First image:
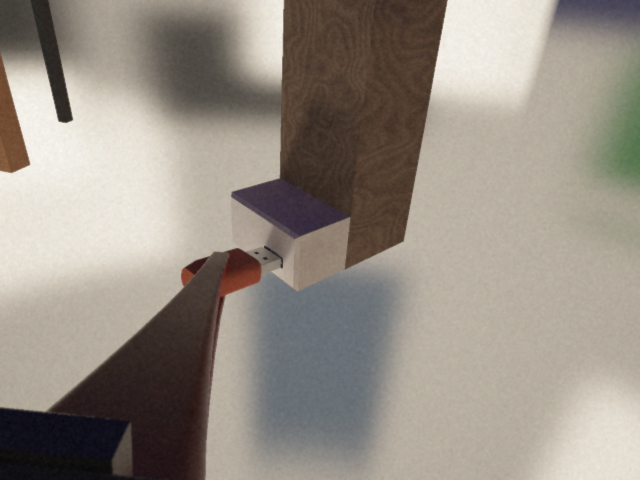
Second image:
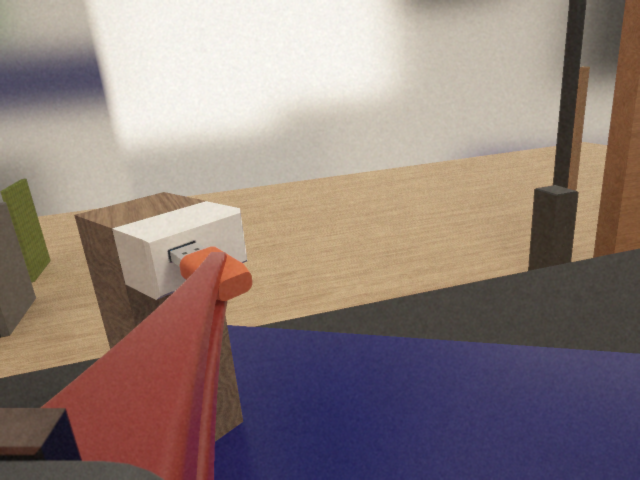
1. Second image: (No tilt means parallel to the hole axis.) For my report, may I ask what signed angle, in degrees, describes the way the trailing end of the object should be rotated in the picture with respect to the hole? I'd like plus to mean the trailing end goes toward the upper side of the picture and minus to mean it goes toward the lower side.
+9°
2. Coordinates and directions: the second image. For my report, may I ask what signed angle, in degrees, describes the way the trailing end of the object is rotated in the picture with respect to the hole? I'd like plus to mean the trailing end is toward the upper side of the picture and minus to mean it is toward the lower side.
-9°
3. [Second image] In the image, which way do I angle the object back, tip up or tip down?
Tip down
